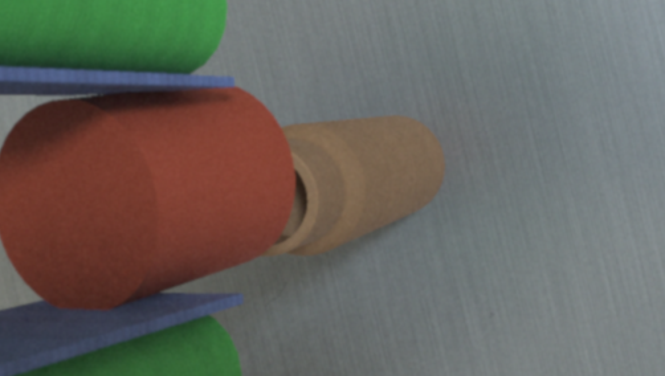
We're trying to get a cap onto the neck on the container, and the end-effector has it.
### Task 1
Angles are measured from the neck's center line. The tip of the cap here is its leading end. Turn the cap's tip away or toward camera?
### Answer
away
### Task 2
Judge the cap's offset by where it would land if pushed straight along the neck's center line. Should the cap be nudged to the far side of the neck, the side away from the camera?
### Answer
Yes
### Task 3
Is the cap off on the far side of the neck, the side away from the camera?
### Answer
No
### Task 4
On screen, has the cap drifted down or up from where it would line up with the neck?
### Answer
Up
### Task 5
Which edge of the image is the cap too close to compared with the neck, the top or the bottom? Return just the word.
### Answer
top
